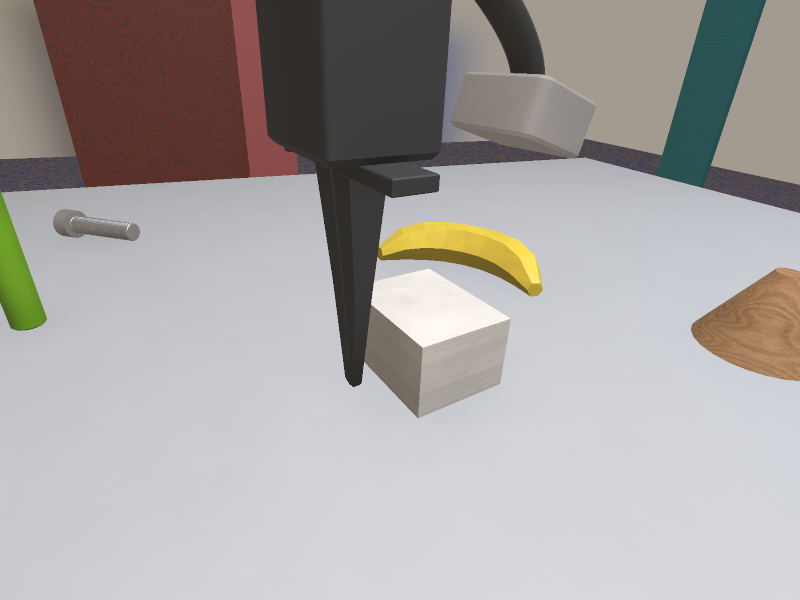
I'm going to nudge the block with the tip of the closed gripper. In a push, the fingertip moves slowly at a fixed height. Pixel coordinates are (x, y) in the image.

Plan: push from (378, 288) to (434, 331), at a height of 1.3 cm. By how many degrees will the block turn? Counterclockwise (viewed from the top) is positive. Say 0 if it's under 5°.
-18
